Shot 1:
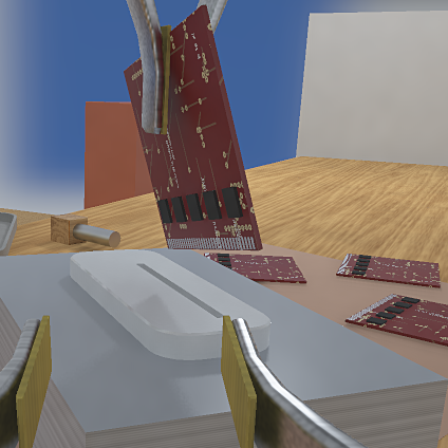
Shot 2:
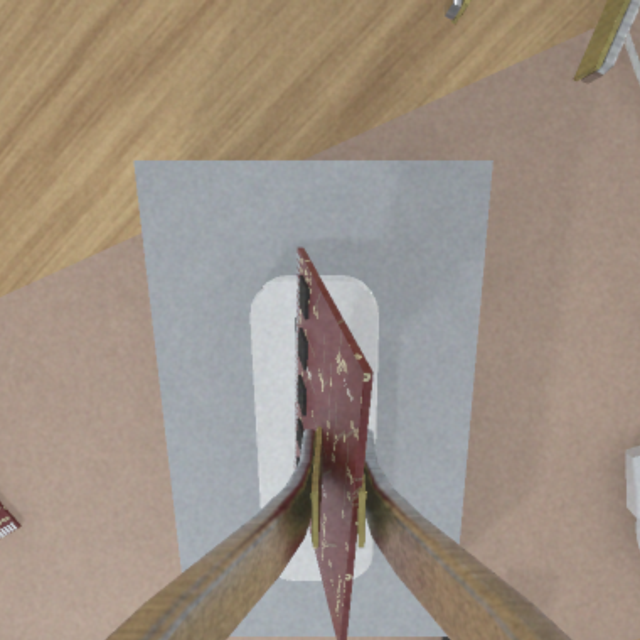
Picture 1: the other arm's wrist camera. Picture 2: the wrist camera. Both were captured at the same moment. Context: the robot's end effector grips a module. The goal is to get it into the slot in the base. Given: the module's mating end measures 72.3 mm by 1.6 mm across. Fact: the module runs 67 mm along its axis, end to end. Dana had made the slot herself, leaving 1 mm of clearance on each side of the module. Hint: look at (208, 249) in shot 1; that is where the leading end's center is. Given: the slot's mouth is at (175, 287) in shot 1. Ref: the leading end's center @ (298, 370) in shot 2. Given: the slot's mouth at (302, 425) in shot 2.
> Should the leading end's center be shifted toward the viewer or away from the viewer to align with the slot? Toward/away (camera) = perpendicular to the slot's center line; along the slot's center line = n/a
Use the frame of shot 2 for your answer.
away
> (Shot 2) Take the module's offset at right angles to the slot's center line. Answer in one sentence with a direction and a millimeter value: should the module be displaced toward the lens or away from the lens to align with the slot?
It should be displaced 25 mm away from the lens.
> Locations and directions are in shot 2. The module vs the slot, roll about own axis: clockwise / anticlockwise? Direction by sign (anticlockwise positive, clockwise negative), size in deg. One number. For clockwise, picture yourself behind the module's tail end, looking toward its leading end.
-2
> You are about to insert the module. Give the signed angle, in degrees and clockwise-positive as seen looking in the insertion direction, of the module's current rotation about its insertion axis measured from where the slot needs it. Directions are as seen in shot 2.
+2°
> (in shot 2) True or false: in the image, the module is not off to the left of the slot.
False
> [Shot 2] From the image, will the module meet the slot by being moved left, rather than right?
No
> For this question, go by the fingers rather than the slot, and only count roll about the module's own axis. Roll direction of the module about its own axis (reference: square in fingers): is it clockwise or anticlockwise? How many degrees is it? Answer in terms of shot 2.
clockwise, 3 deg
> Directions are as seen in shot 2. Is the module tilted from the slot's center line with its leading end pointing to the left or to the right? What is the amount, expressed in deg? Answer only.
left, 15 deg
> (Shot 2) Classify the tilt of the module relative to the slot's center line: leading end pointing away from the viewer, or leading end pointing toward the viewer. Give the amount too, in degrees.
toward, 10 deg
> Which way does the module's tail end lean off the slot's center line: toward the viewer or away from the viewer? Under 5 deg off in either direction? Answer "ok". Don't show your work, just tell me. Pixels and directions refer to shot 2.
away
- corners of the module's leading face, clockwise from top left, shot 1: (169, 249), (173, 248), (260, 249), (255, 250)
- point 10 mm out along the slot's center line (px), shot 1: (176, 260)
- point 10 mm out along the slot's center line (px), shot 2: (300, 436)
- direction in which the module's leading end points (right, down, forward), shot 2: [-0.22, -0.53, 0.82]
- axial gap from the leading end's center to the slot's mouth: 20 mm
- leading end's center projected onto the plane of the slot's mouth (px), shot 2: (302, 352)
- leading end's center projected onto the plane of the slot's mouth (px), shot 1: (204, 307)
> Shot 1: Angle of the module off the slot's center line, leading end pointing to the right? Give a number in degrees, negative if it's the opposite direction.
17
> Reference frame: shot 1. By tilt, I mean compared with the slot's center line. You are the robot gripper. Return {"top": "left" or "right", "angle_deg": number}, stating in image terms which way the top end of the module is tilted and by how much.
{"top": "left", "angle_deg": 17}
